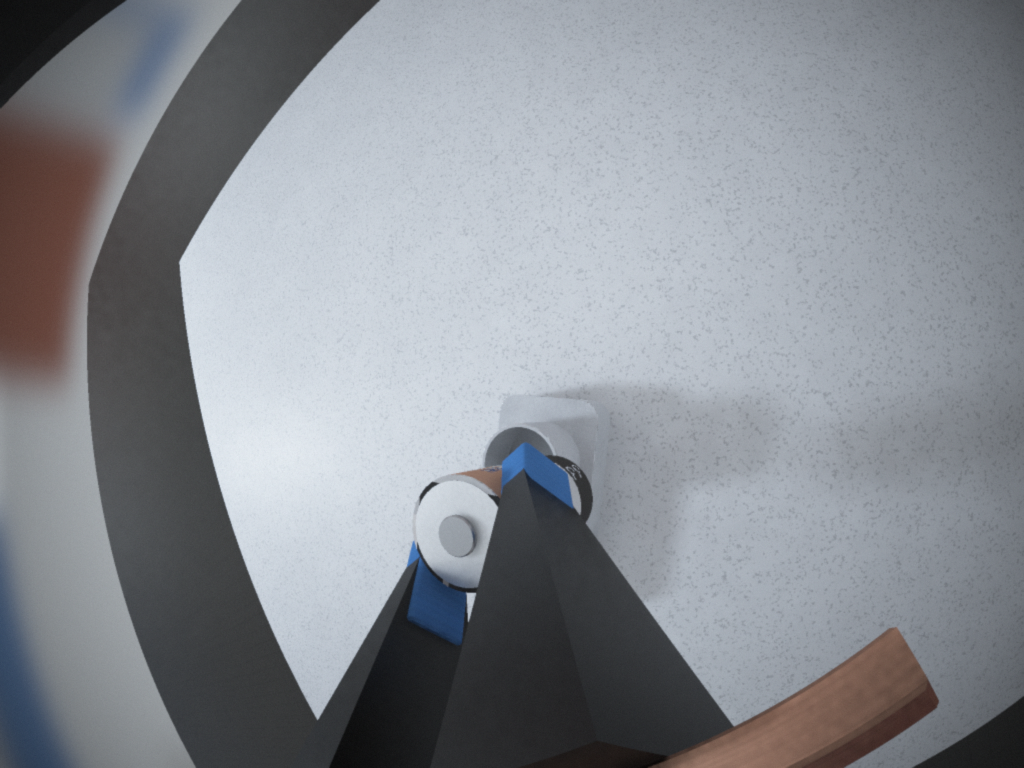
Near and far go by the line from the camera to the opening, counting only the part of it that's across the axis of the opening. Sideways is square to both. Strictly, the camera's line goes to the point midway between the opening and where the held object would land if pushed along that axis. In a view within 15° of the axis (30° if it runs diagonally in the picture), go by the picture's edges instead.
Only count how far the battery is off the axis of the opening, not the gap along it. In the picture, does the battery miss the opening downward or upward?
It misses downward in the picture.

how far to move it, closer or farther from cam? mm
farther, 13 mm
